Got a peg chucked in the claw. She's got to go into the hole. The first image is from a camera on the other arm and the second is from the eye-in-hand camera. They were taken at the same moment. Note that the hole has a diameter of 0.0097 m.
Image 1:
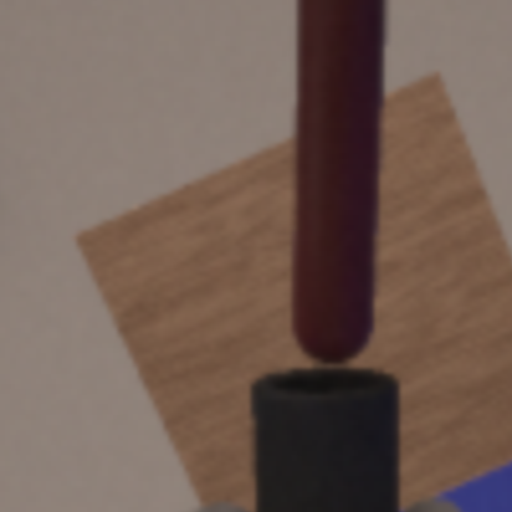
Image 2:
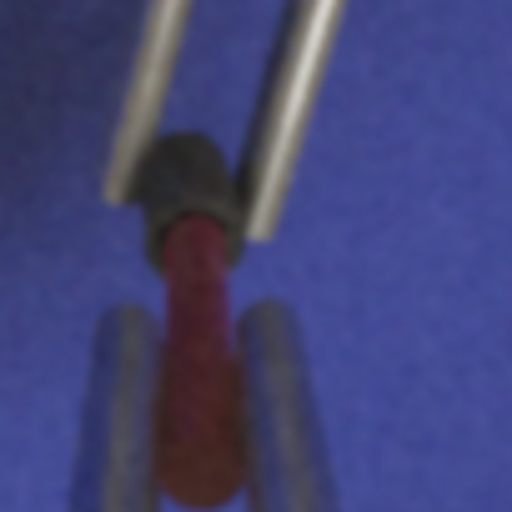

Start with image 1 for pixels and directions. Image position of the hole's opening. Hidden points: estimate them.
(324,380)
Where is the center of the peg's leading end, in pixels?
(331,363)
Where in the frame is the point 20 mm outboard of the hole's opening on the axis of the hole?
(319,160)
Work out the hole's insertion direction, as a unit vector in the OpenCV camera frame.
[0.03, 0.96, 0.27]
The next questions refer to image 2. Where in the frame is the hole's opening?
(194,245)
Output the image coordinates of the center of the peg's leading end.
(195,235)
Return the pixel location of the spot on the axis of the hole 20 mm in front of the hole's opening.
(203,312)
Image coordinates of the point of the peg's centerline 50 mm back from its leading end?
(201,430)
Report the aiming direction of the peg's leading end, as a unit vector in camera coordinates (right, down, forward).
[-0.03, -0.41, 0.91]
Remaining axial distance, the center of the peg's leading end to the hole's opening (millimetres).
2 mm
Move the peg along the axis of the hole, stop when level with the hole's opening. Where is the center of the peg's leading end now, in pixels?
(194,228)
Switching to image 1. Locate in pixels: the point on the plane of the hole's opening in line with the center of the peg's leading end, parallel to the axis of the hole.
(331,385)
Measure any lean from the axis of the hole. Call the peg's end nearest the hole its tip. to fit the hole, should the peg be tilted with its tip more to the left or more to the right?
right
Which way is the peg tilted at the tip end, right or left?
Left
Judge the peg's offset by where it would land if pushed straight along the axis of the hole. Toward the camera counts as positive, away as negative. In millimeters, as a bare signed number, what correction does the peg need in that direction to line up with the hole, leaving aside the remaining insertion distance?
-2
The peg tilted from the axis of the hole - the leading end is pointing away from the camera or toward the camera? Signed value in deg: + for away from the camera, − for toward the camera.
1
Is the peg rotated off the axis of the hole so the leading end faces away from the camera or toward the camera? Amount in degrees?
Away, 1°
